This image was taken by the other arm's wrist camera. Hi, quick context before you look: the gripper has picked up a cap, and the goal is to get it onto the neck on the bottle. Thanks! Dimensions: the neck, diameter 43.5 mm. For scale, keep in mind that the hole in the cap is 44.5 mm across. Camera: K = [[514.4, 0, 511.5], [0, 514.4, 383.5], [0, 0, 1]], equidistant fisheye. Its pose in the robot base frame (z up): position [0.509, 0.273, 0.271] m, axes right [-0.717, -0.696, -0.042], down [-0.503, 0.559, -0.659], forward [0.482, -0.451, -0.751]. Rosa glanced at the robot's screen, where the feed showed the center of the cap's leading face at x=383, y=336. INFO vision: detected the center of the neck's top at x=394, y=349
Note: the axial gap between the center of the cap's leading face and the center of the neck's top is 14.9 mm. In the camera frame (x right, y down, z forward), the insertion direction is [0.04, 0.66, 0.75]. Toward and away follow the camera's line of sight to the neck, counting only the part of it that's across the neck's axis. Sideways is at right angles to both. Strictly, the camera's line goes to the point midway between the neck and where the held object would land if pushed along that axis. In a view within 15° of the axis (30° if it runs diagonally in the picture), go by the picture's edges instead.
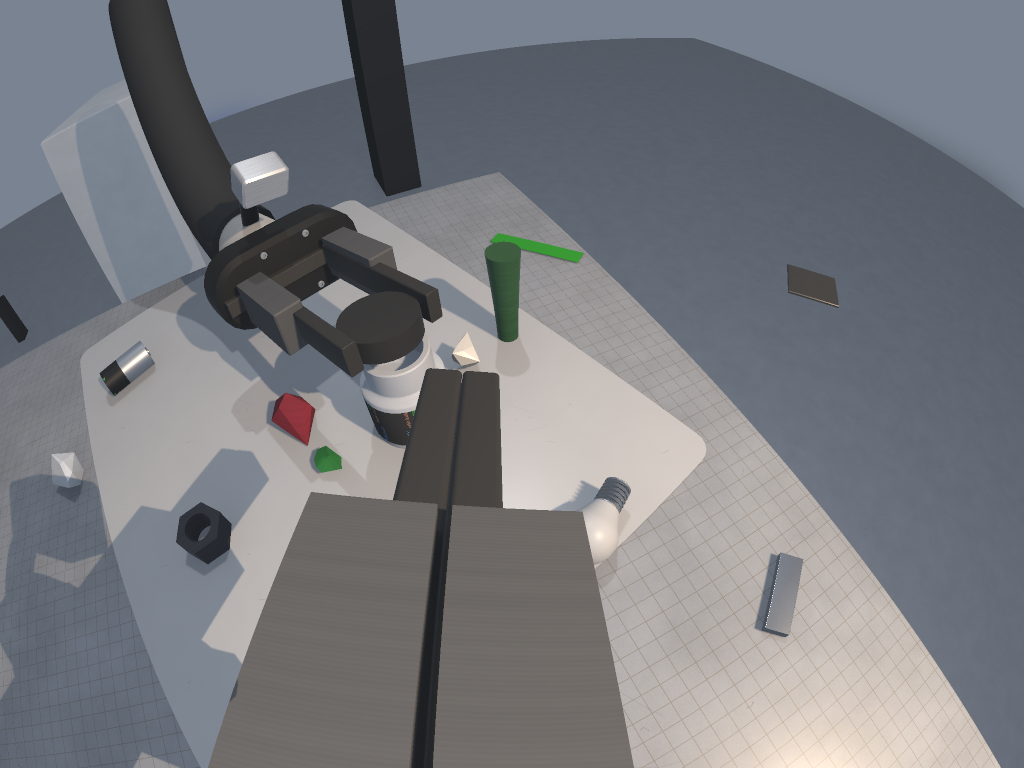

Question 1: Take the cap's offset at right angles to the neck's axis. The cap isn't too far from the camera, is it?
No, it isn't.
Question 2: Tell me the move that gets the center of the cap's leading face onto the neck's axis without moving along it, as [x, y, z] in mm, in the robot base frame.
[1.5, -5.0, 0.0]
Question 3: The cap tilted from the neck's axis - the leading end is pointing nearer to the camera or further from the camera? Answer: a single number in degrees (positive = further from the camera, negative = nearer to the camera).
-5
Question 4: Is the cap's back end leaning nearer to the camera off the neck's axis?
no
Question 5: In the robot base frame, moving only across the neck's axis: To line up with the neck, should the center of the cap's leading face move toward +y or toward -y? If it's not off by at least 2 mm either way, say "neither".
-y
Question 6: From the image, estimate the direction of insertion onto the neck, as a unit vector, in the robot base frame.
[0.00, 0.00, -1.00]
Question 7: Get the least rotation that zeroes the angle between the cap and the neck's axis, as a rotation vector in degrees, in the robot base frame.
[-3, -5, 0]
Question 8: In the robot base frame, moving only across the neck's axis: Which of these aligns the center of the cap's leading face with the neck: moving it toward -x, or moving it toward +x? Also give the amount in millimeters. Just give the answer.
+x, 1.5 mm
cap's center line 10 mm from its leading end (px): x=379, y=322
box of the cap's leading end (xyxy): [343, 311, 424, 365]
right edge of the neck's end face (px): x=427, y=339
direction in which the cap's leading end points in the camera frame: [0.07, 0.72, 0.69]
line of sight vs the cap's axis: 54°
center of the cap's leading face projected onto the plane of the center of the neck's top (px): x=388, y=355
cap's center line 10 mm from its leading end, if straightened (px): x=379, y=323
